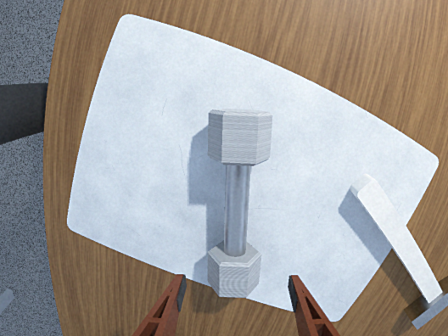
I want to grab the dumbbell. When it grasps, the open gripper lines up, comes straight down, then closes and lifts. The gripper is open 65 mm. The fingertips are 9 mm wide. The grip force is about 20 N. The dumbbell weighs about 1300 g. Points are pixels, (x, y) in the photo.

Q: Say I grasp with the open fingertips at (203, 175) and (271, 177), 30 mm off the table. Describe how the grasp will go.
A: It slips out of the fingers as they lift.
